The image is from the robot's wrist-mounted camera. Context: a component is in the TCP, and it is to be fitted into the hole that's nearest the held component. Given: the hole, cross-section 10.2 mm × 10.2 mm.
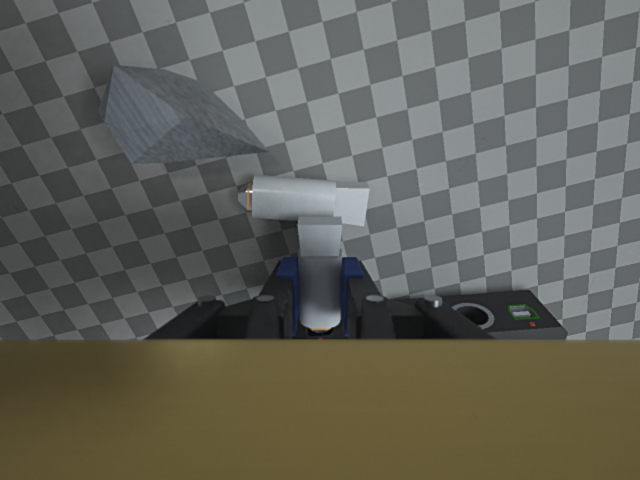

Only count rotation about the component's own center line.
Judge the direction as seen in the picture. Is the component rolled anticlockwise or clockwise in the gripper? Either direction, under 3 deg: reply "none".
none
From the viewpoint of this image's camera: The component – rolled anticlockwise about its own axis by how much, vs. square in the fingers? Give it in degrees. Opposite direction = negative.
0
